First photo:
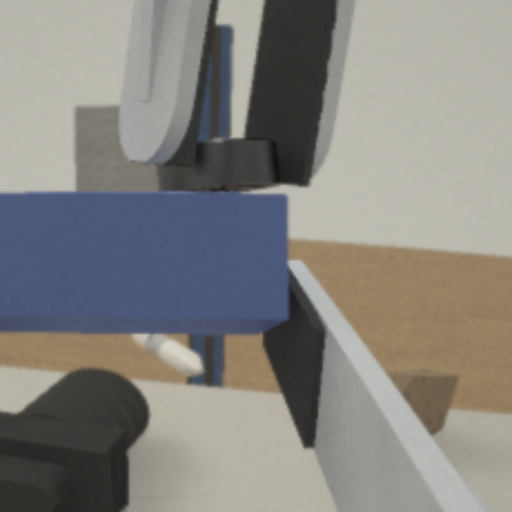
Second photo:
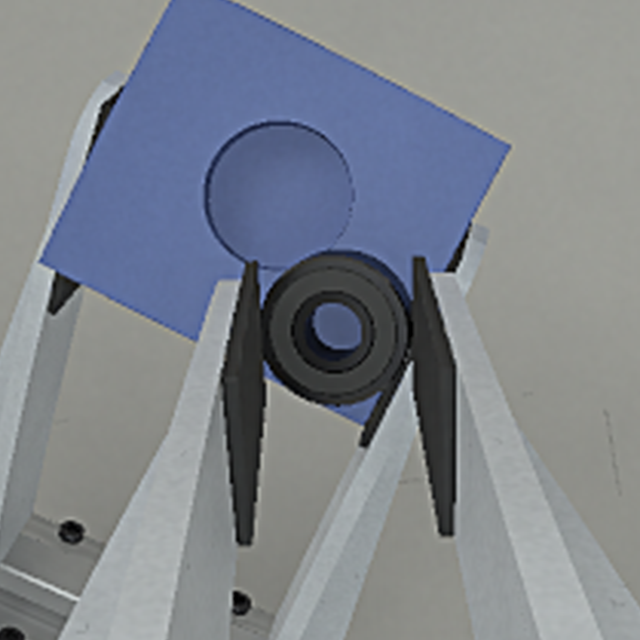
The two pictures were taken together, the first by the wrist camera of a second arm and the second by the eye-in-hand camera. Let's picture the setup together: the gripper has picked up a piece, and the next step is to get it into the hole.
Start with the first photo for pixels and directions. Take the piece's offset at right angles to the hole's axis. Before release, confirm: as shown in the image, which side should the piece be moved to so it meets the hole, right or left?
Left
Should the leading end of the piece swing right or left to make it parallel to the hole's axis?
left
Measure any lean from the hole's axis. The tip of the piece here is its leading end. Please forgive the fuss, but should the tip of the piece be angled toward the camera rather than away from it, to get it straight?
Yes
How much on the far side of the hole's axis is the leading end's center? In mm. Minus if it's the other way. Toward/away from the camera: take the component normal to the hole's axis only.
-9.7
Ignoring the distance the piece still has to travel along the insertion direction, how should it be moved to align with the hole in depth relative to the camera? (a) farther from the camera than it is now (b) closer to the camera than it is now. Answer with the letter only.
a
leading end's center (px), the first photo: (219, 190)
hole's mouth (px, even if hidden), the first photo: (126, 220)
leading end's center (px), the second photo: (341, 322)
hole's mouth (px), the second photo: (277, 195)
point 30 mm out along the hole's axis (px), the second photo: (261, 187)
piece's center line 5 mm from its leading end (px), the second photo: (334, 330)
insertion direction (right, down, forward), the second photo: [-0.12, -0.19, 0.98]
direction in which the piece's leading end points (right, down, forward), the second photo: [0.05, -0.27, 0.96]
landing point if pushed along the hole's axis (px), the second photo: (341, 320)
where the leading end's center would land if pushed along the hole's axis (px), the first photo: (219, 208)
